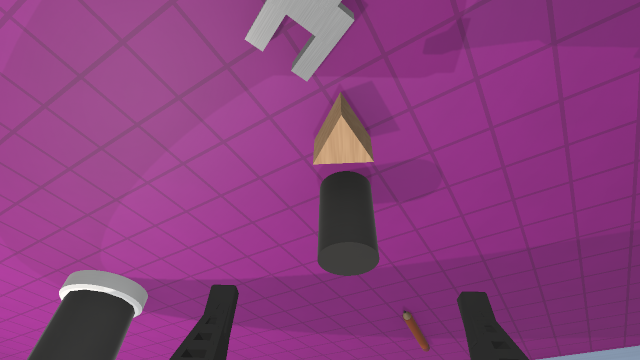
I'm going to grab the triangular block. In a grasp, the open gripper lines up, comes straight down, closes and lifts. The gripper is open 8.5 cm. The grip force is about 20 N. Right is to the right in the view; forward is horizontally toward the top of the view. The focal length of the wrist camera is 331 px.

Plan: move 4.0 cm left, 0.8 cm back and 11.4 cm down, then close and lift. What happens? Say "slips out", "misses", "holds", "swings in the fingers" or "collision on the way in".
collision on the way in

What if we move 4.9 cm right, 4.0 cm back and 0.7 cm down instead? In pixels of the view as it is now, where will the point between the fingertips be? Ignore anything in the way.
(444, 320)
